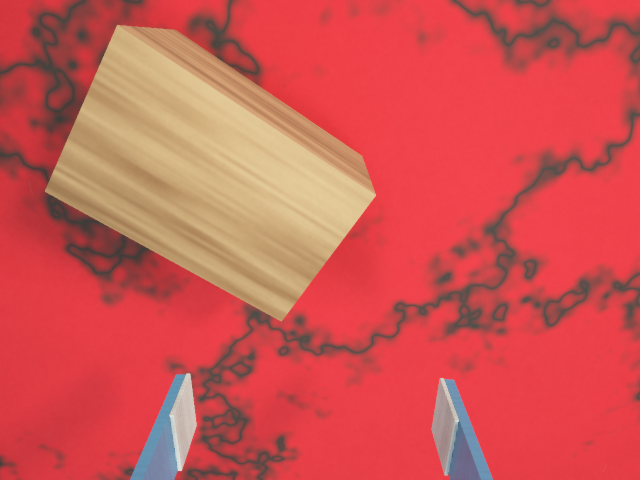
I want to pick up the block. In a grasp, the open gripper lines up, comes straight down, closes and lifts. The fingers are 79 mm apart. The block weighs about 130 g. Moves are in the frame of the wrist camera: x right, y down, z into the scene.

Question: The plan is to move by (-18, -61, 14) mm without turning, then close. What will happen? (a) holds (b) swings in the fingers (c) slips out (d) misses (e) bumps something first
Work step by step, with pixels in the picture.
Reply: Open fingertips: (155, 214) and (376, 219)
Their height above the table: 23 mm
Way in: a finger hits the block at (125, 235).
Answer: e

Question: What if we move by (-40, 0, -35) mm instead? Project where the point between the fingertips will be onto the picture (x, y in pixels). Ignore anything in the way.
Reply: (151, 452)

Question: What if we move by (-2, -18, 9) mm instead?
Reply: (310, 339)

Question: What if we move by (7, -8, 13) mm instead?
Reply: (333, 366)

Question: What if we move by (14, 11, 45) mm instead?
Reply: (348, 390)

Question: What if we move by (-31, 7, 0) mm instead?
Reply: (219, 423)

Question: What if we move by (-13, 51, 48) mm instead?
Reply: (285, 479)
